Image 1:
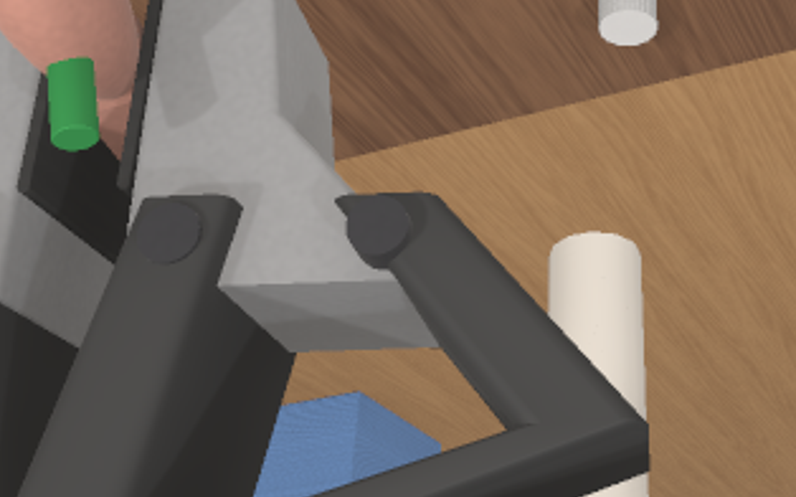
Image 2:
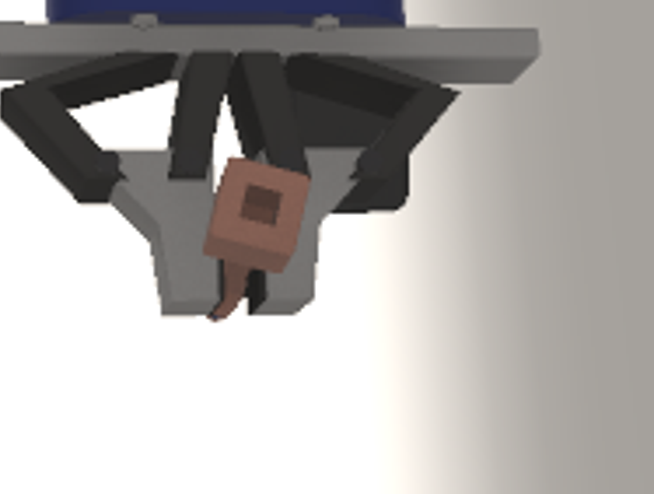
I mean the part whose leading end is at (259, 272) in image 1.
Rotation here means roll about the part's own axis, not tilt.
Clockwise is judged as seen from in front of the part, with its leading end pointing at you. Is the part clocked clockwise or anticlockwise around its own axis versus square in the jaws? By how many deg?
clockwise, 16°
